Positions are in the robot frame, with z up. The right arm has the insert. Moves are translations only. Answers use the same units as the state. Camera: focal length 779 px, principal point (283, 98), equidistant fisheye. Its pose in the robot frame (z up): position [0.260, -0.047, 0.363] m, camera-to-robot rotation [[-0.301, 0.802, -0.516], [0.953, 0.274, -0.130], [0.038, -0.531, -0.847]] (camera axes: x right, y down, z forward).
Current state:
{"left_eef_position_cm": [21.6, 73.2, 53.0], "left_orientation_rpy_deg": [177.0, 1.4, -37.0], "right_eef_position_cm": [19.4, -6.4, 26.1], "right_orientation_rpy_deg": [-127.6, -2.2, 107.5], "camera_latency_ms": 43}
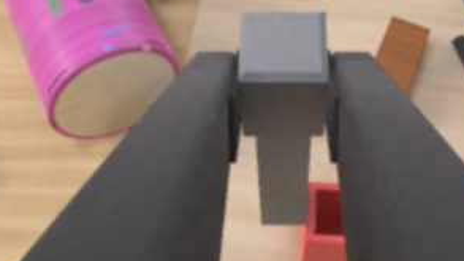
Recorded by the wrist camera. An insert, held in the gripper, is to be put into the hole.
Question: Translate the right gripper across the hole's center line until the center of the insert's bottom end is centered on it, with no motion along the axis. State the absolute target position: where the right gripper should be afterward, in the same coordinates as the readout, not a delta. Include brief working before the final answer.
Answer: Now at [19.4, -6.4, 26.1]
Move by [-0.3, 1.1, 0.0]
x: 19.4 - 0.3 = 19.1
y: -6.4 + 1.1 = -5.3
z: 26.1 + 0.0 = 26.1
=> [19.1, -5.3, 26.1]

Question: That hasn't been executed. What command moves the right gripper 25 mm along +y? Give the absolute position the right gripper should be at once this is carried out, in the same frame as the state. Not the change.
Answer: [19.4, -3.9, 26.1]
